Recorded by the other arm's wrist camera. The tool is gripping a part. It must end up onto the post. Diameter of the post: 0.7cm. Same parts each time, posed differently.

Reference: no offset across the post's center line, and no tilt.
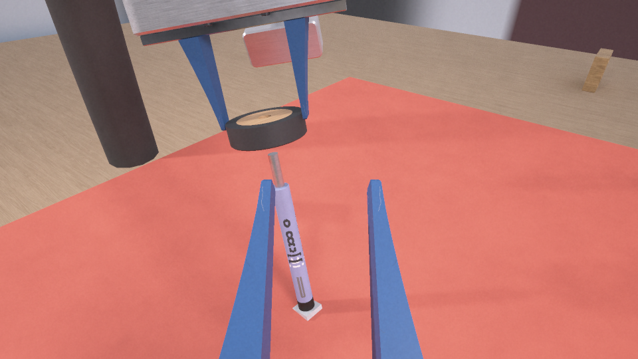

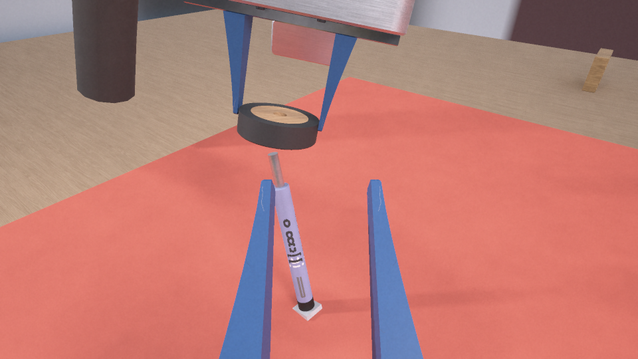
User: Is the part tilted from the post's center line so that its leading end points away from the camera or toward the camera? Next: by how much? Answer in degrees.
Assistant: Away, 5°

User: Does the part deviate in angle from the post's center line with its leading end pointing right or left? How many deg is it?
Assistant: Left, 19°

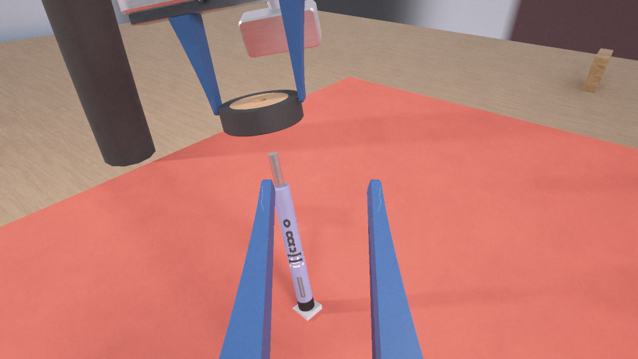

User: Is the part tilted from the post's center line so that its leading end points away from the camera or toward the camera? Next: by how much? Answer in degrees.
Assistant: Away, 2°

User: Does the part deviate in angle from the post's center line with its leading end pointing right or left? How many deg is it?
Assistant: 0°

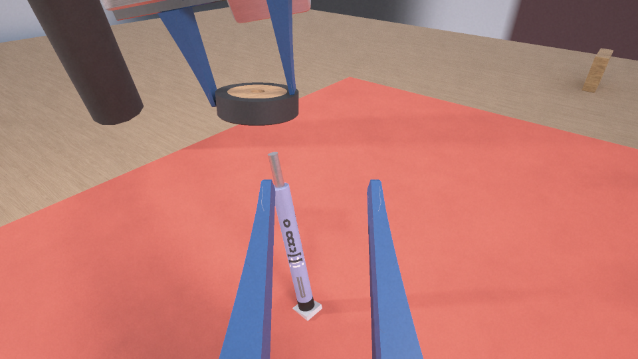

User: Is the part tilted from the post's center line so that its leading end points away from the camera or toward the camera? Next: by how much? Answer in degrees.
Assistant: Away, 5°

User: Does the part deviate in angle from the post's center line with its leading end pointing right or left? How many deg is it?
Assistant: Left, 10°

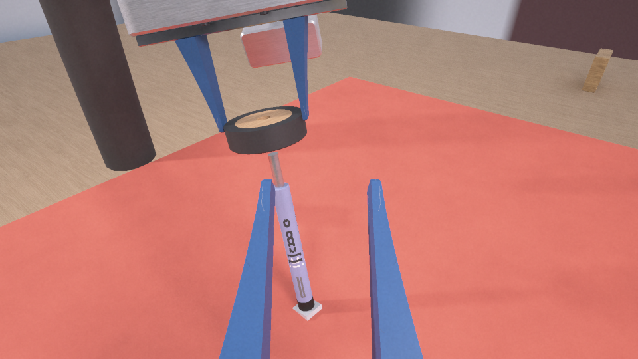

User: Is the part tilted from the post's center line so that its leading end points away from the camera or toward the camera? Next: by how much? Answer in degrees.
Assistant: Away, 2°

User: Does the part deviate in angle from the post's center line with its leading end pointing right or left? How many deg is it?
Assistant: Right, 1°

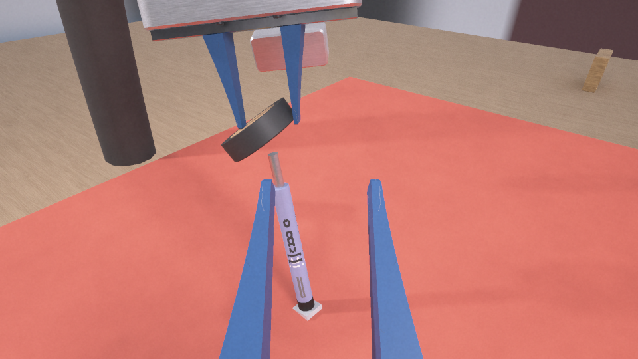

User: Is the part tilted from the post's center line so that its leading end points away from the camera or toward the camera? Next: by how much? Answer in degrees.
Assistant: Toward, 8°

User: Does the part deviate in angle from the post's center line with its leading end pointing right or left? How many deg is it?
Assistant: Right, 25°

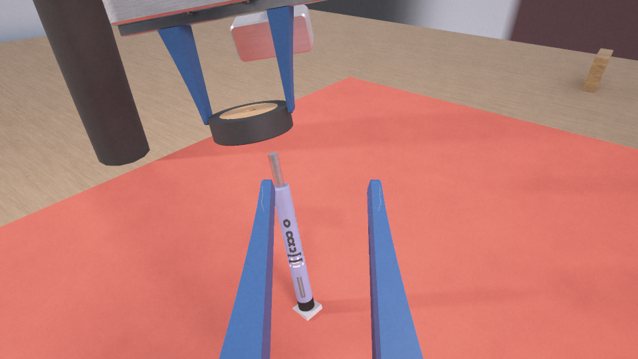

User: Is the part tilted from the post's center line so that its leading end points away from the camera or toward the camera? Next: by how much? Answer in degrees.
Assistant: 0°

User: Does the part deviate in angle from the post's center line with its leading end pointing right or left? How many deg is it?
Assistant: 0°

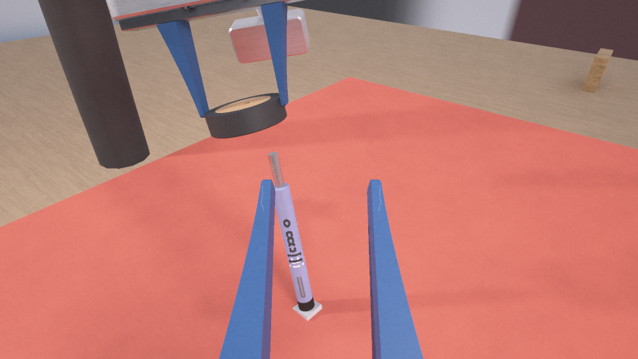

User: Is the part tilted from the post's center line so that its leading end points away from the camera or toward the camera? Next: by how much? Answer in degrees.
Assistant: Toward, 1°

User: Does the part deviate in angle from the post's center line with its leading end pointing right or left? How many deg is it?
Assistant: Right, 3°
